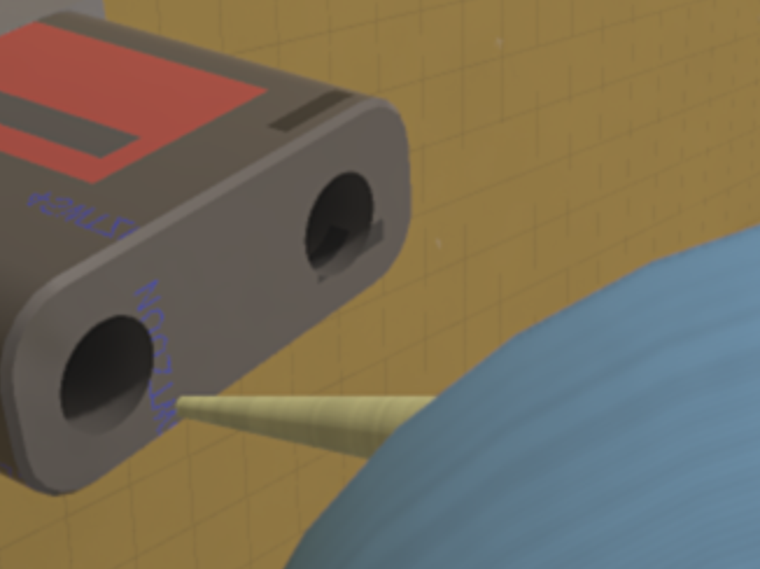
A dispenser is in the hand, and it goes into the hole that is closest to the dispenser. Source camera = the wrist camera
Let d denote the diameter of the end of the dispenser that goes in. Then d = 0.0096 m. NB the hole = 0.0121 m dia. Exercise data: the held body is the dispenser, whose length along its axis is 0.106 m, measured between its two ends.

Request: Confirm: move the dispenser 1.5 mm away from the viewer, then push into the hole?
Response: No. That move goes the wrong way. Tilt the dispenser's tail end 13.6° toward the bottom of the picture, pivoting on its tip. Move the dispenser 1.5 mm toward the viewer. Then push it straight in.

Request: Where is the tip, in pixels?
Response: (182, 407)

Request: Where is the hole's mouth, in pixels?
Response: (108, 375)

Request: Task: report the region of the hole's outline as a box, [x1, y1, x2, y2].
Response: [59, 315, 154, 435]

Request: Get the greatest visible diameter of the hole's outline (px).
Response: 128 px

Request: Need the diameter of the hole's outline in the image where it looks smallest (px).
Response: 84 px

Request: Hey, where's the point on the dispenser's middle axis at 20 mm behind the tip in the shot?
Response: (366, 427)

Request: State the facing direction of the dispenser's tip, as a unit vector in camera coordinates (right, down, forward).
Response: [-0.91, -0.06, 0.41]

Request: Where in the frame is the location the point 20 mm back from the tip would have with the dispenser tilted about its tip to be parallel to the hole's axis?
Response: (349, 478)

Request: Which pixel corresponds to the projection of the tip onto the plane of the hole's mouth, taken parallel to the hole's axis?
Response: (117, 379)
